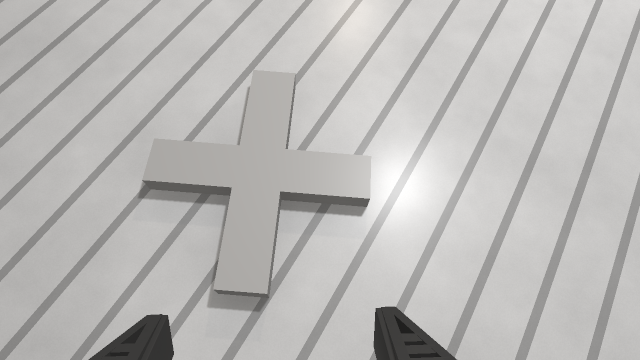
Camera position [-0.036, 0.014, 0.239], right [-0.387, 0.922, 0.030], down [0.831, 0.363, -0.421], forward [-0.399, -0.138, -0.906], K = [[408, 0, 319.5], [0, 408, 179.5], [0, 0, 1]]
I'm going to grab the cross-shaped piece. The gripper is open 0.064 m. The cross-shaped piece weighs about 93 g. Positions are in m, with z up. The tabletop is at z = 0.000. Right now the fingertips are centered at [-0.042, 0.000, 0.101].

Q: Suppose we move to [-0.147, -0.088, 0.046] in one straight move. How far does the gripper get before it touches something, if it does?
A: All the way

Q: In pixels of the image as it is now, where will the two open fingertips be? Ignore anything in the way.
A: [163, 96] and [276, 95]

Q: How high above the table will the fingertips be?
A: 0.046 m
